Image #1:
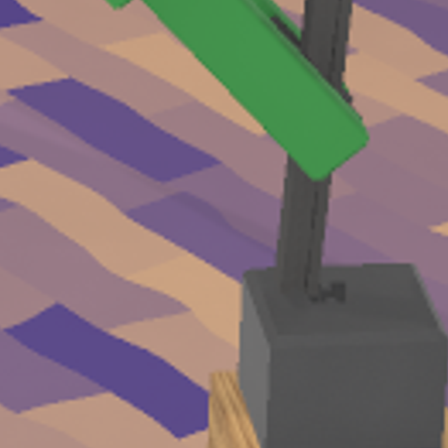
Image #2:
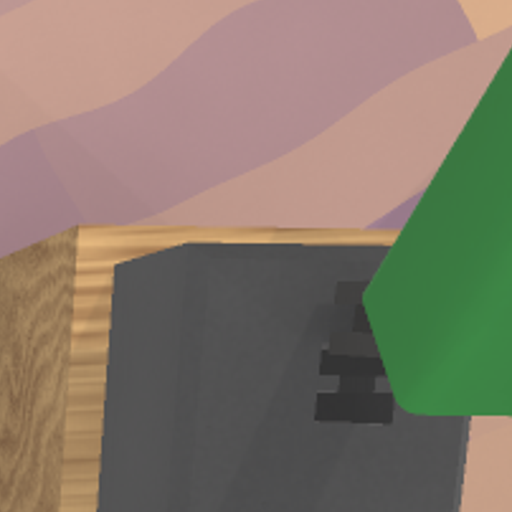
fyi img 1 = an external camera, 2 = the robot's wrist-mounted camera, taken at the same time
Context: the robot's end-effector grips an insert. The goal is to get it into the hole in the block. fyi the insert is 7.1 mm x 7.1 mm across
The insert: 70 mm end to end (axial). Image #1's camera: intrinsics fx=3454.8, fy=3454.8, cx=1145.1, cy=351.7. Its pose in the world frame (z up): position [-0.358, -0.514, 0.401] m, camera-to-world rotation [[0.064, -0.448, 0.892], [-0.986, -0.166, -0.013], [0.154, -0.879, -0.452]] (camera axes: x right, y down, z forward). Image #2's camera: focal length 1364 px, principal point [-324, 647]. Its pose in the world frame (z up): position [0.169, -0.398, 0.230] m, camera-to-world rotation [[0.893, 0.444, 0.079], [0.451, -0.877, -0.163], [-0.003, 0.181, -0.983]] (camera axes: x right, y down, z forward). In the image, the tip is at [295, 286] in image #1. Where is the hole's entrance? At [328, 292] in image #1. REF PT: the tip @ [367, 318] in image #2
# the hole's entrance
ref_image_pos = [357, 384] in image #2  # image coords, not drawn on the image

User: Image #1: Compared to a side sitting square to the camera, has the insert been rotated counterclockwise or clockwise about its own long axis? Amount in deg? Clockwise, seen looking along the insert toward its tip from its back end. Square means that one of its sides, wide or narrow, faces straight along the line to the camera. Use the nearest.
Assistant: Can't tell exactly from this view: probably between 6° counterclockwise and 48° counterclockwise. A closer look or another angle would help.
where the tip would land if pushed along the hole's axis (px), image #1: [295, 295]

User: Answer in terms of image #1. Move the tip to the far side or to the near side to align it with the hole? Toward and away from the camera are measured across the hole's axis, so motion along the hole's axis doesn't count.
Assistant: far side

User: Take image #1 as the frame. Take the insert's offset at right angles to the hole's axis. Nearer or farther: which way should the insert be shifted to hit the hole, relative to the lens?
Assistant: Farther
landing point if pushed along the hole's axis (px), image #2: [357, 319]
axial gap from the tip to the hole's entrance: 2 mm
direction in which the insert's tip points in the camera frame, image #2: [0.01, -0.24, 0.97]
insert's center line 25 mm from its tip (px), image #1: [309, 168]

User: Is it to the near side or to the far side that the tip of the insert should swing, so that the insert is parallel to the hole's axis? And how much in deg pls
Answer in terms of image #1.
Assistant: 1° to the far side

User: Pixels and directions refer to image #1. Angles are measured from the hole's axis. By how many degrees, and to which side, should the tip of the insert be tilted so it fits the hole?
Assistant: 3° to the right

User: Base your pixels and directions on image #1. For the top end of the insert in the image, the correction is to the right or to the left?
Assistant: left
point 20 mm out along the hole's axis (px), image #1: [333, 199]
